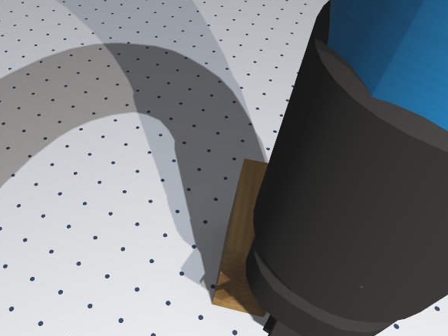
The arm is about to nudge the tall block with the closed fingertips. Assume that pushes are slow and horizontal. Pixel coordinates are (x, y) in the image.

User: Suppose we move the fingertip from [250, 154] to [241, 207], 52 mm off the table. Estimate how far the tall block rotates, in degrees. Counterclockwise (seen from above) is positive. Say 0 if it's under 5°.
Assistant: 24
